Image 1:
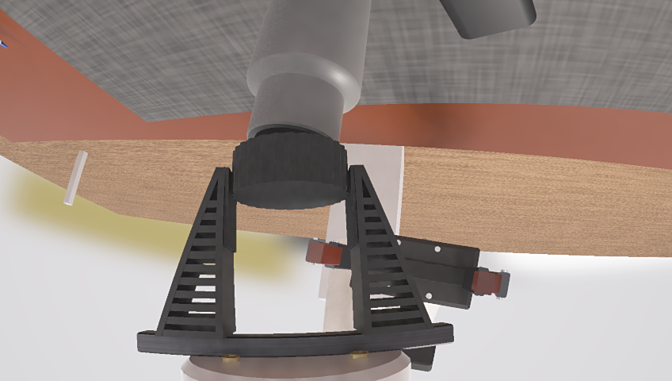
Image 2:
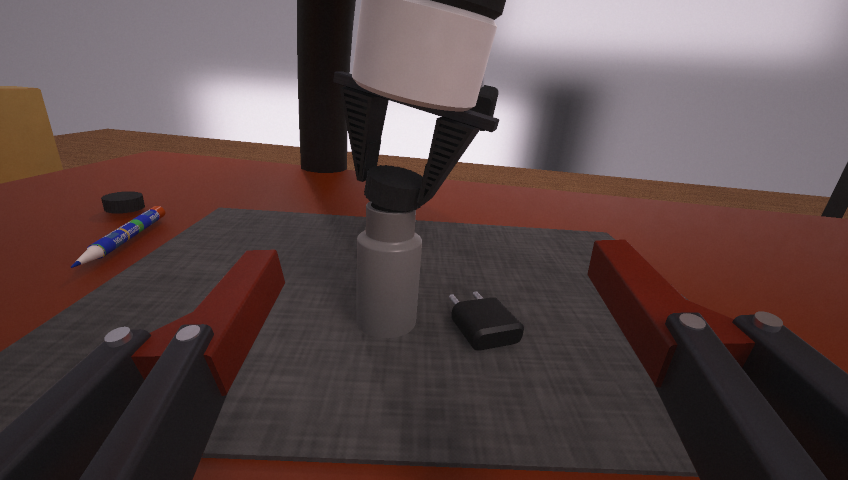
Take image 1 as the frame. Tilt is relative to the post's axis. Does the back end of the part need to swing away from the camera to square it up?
No
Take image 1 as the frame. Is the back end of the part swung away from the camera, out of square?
Yes
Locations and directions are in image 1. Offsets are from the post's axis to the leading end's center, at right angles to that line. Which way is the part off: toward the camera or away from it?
Toward the camera, 2 mm.
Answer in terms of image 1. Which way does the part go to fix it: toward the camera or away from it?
Away from the camera, 2 mm.
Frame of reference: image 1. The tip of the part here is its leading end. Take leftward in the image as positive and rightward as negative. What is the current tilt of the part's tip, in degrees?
10°
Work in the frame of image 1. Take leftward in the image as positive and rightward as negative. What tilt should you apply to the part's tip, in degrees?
-10°
